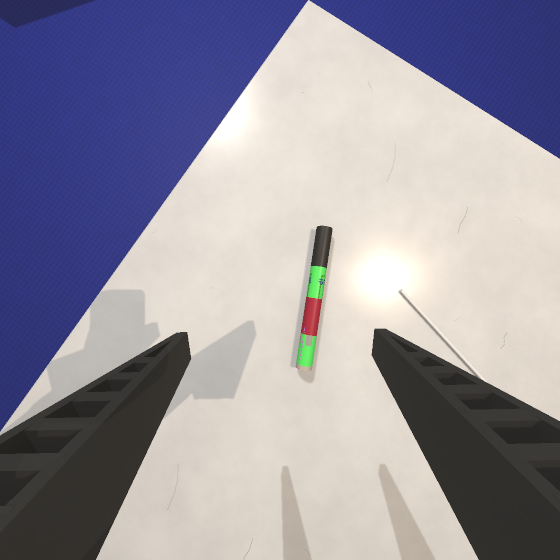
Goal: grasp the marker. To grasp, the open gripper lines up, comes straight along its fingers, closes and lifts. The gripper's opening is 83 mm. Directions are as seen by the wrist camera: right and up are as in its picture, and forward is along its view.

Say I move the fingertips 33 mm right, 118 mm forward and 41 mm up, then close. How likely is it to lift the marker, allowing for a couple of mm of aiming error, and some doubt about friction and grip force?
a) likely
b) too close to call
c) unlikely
c

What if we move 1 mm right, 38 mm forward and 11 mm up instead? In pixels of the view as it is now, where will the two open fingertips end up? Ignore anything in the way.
[214, 310] and [350, 308]

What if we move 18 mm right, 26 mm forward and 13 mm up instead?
[238, 309] and [386, 307]
